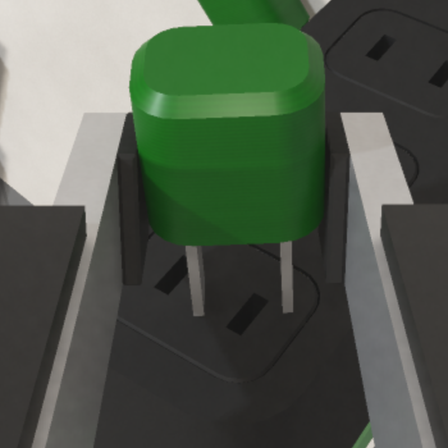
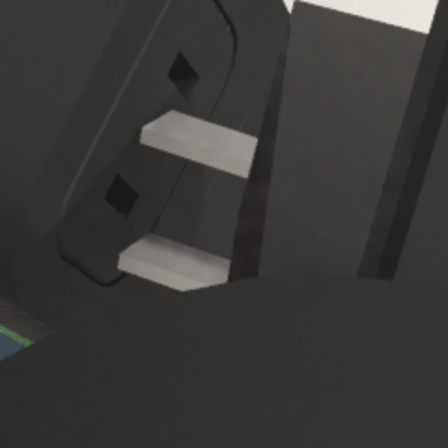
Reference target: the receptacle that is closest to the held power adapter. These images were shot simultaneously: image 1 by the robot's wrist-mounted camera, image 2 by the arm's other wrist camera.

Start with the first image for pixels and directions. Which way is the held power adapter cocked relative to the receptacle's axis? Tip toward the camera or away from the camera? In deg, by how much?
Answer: Toward, 3°

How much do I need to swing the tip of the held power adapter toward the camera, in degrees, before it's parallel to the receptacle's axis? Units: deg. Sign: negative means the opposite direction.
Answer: -3

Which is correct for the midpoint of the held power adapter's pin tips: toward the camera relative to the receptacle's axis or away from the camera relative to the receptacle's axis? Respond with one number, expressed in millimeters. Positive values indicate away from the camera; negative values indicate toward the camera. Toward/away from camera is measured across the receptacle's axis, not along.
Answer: -1.4

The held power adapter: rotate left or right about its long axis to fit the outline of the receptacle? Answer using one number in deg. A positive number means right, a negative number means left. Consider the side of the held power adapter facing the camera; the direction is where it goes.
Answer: -34

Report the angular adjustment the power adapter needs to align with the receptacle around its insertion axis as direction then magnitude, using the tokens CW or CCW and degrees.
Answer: CW 34

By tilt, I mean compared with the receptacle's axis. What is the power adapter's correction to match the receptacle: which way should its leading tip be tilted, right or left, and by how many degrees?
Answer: Left, 4 degrees
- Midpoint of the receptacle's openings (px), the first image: [211, 293]
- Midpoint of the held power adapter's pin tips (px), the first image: [243, 298]
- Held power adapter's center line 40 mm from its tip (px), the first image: [227, 83]
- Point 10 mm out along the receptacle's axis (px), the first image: [211, 249]
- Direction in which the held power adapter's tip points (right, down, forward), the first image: [0.04, 0.74, 0.67]
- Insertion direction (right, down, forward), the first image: [-0.03, 0.71, 0.70]
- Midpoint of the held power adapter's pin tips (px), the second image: [141, 187]
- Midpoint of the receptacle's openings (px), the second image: [153, 136]
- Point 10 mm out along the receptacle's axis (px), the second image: [247, 176]
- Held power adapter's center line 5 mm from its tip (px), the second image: [189, 204]
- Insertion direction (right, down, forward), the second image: [-0.90, -0.38, 0.23]
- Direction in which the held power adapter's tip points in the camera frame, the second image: [-0.93, -0.30, 0.21]
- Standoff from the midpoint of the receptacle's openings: 0.7 mm
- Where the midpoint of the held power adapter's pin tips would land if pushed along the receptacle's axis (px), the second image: [134, 184]
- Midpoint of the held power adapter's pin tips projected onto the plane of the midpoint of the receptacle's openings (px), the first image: [243, 302]
